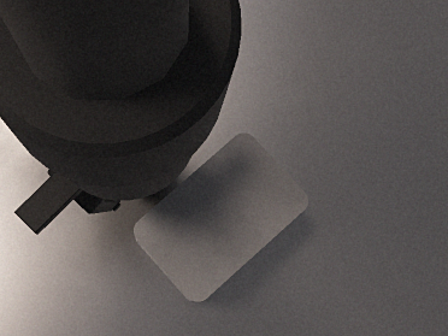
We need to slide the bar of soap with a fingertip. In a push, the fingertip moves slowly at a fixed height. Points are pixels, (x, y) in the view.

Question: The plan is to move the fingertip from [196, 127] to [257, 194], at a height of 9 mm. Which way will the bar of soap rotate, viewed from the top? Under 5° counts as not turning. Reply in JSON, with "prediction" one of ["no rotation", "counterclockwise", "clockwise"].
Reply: {"prediction": "clockwise"}
